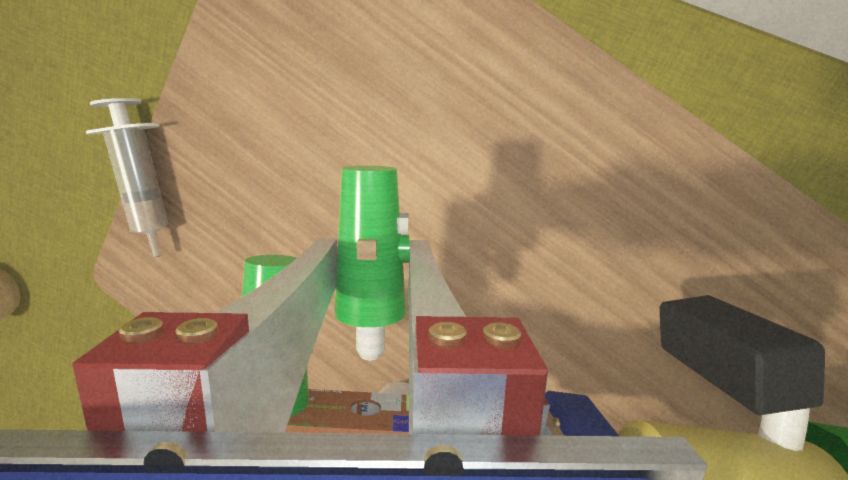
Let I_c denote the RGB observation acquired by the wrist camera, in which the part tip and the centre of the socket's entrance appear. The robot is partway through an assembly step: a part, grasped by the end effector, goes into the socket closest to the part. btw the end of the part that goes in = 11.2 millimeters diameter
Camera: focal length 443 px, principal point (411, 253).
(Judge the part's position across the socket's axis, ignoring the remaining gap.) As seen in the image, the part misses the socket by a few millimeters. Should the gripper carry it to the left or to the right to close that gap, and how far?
To the left, 0.8 mm
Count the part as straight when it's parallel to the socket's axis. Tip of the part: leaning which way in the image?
Right
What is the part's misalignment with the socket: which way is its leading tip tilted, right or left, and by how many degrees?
Right, 3 degrees
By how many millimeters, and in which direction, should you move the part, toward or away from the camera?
10.5 mm toward the camera
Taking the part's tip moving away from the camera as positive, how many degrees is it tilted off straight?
5°
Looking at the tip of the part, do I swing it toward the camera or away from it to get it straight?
Toward
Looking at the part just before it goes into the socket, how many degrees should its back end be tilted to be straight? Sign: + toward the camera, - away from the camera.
-5°
